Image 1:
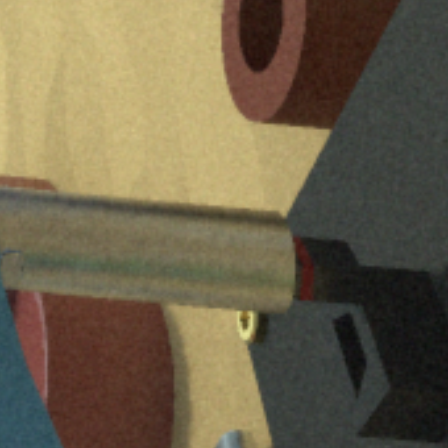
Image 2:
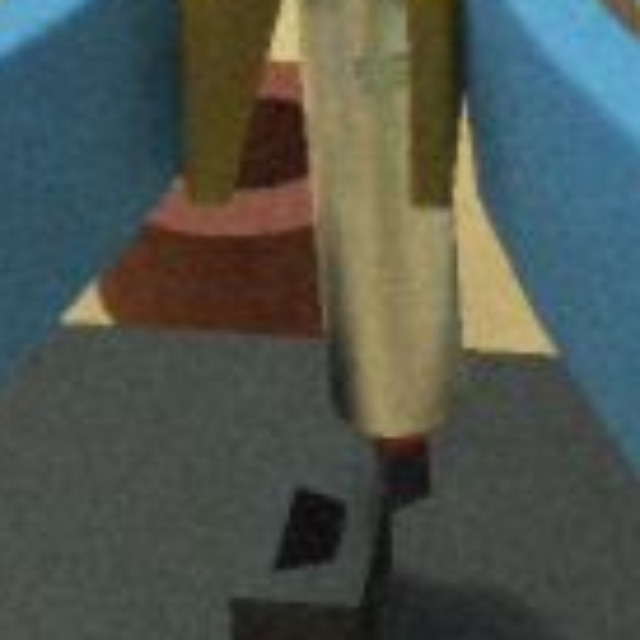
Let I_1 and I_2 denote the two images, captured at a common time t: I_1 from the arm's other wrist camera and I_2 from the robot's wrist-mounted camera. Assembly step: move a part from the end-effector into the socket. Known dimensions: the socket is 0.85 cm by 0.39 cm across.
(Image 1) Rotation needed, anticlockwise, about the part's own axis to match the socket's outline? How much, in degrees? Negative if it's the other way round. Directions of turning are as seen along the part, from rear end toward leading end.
-19

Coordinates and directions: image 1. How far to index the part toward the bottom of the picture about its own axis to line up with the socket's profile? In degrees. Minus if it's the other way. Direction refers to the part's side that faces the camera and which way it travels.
+19
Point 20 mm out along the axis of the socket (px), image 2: (303, 279)
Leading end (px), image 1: (351, 268)

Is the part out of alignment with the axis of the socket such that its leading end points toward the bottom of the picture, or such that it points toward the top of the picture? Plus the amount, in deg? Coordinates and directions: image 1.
0 deg

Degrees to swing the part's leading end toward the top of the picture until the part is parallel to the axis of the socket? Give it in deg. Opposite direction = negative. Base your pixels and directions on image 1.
0
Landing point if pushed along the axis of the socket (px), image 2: (403, 483)
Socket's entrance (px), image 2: (313, 530)
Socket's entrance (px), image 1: (351, 348)

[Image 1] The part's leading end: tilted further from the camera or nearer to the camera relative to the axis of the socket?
Nearer

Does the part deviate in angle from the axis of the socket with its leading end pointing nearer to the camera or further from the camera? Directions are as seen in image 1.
Nearer
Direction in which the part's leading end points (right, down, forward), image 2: [0.04, 0.93, 0.36]
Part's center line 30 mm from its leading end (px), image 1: (43, 240)

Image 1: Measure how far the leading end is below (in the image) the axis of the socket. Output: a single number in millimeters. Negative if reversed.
-7

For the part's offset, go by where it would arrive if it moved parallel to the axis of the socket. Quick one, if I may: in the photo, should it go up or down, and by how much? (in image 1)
Down, 7 mm
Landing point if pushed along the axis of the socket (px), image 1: (355, 269)
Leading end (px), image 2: (403, 478)
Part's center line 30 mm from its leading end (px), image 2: (375, 87)

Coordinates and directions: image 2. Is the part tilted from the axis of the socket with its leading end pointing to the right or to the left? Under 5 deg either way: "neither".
neither

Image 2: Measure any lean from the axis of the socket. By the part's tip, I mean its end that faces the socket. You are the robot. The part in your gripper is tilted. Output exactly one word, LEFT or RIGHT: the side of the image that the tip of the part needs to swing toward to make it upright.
LEFT
